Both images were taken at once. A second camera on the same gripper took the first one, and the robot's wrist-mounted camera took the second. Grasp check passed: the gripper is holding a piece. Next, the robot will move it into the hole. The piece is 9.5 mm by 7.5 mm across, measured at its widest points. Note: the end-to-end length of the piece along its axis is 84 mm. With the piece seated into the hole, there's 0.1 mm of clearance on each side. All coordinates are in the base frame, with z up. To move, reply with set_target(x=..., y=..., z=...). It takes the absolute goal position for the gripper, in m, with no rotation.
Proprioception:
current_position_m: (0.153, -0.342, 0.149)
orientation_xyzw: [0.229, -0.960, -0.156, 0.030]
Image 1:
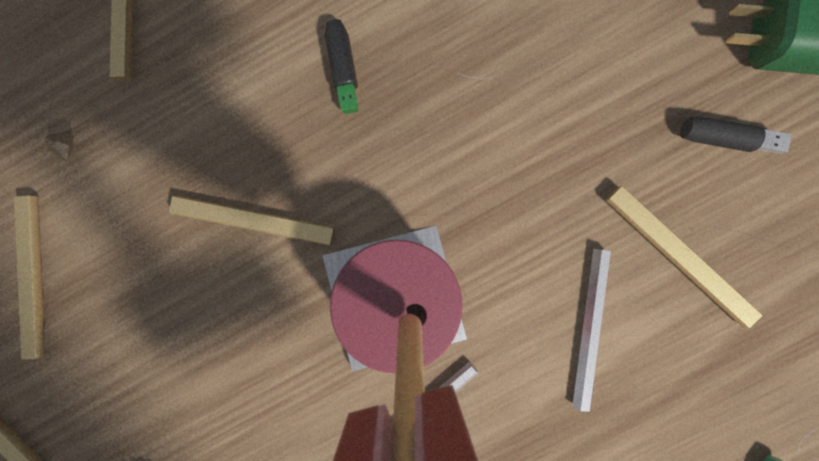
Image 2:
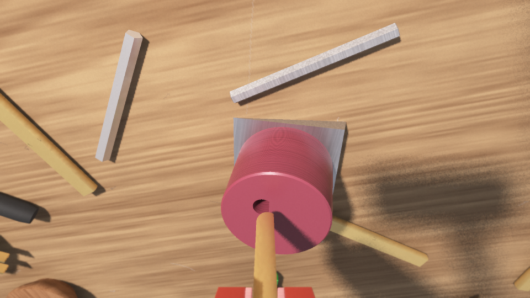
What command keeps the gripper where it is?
set_target(x=0.153, y=-0.342, z=0.149)
